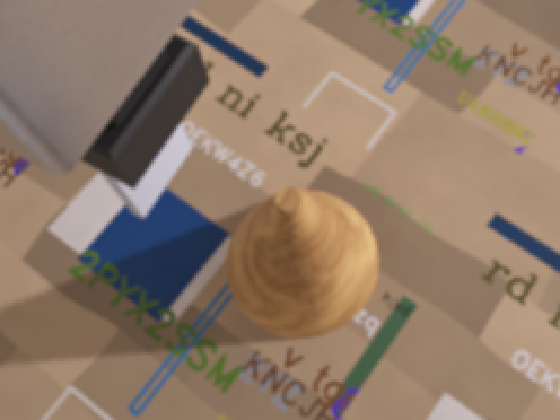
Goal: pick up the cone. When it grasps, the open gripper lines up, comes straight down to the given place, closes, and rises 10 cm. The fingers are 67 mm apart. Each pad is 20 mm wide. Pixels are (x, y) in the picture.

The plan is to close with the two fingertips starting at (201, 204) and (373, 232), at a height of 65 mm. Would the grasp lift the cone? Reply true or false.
true
